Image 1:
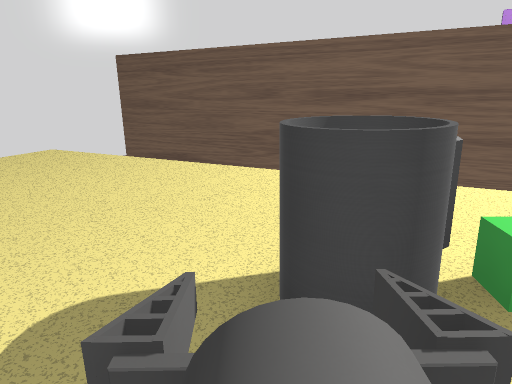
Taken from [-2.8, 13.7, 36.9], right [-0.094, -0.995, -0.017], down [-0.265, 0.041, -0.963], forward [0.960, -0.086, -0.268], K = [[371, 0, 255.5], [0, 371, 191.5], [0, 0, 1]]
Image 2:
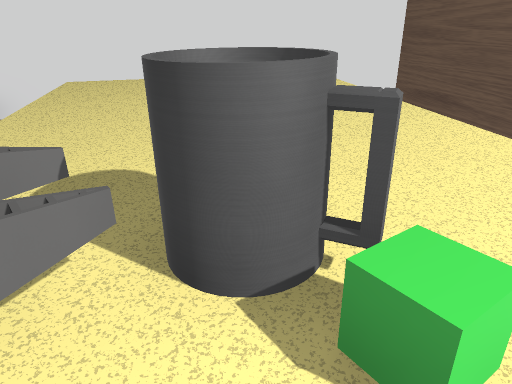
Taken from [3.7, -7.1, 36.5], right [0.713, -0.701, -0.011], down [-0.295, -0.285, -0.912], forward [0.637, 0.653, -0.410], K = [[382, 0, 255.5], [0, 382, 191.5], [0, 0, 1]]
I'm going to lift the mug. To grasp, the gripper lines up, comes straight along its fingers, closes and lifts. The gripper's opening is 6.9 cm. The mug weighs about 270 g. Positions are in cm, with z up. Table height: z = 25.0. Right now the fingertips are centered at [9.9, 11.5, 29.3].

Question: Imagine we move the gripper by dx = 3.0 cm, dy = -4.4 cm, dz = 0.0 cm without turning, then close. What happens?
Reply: It slips out as the fingers close.
